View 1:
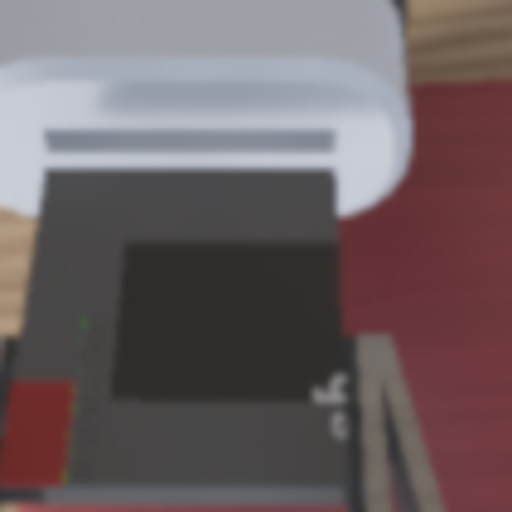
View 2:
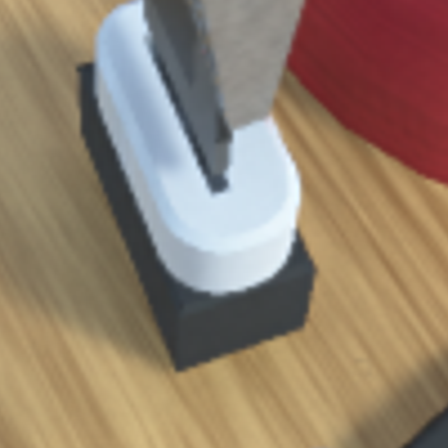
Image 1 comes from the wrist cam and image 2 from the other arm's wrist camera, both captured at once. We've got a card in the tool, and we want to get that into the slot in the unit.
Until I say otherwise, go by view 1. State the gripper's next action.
It's lined up and straight, so slide it straight in.
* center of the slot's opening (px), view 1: (189, 141)
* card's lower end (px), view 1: (190, 174)
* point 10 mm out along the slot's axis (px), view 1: (185, 225)
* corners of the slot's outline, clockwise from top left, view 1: (43, 129), (335, 129), (334, 153), (45, 153)
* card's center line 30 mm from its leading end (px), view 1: (173, 472)
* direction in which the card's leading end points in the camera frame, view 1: [0.00, -0.50, 0.87]
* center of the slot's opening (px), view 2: (185, 110)
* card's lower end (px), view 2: (185, 92)
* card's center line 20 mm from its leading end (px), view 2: (188, 10)
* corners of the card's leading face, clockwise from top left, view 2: (143, 18), (158, 13), (229, 171), (213, 177)
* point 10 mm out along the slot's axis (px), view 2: (187, 71)
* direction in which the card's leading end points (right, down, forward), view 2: [0.04, 0.56, 0.83]
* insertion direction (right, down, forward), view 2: [0.04, 0.56, 0.82]
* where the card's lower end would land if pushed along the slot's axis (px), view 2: (184, 108)
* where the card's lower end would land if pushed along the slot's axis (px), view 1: (192, 141)
